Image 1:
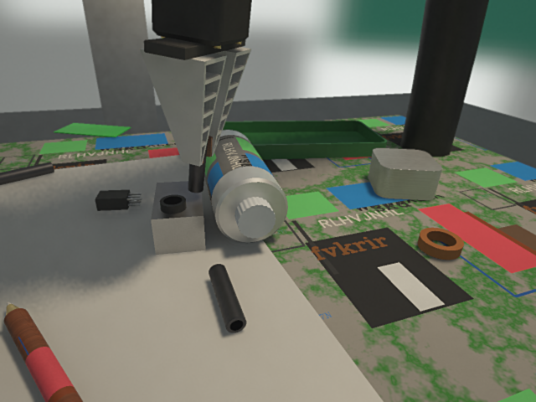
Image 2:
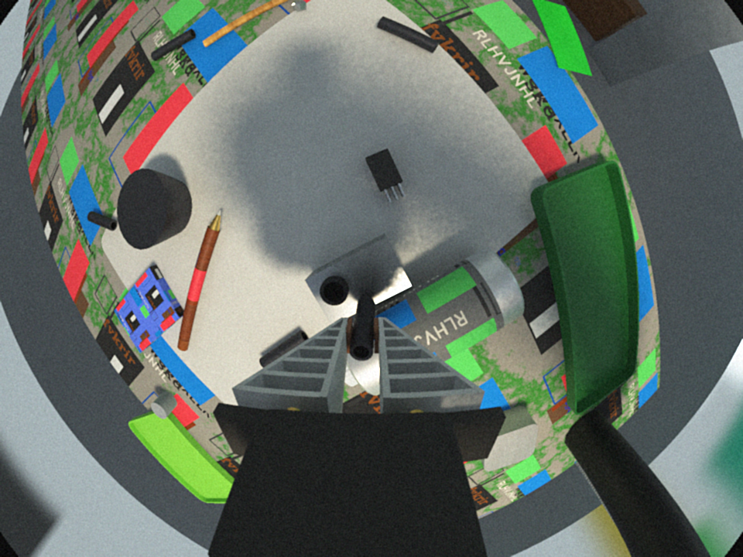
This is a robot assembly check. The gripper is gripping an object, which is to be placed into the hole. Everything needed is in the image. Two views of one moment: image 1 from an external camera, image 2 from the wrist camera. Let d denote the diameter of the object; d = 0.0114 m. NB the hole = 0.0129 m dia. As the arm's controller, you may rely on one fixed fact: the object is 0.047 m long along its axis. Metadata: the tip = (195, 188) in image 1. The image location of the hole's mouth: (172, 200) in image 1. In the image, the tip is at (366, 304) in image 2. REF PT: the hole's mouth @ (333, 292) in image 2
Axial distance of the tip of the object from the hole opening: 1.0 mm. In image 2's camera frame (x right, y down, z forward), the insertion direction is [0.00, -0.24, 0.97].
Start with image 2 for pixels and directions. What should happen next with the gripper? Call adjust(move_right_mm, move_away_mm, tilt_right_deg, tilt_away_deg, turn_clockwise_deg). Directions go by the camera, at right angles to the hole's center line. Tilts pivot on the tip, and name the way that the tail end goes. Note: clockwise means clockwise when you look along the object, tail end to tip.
adjust(-21.3, -2.4, -1, -9, 0)
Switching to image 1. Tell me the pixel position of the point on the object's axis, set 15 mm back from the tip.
(197, 171)
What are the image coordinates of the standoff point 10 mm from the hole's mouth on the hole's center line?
(171, 187)
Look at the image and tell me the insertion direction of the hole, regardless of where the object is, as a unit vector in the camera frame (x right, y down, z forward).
[-0.03, 0.88, 0.47]
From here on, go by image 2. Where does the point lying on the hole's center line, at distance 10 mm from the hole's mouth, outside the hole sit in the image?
(331, 297)
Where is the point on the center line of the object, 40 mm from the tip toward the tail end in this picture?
(362, 343)
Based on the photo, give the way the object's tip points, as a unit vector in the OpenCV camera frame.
[0.03, -0.39, 0.92]
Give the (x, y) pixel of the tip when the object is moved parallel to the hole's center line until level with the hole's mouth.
(366, 304)
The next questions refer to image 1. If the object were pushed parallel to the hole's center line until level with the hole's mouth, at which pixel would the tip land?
(195, 190)
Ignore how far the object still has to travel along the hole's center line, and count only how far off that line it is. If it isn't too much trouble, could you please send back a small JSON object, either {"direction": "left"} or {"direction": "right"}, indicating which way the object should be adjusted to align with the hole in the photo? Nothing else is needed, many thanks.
{"direction": "left"}
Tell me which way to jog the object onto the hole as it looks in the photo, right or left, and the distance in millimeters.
Left, 16.6 millimeters
